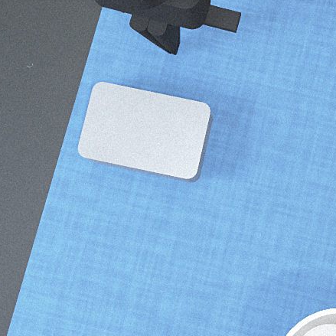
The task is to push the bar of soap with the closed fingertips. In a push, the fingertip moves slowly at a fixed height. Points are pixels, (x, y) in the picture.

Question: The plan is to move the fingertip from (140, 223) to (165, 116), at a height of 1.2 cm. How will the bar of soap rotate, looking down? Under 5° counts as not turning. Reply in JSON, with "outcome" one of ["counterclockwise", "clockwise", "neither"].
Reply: {"outcome": "counterclockwise"}
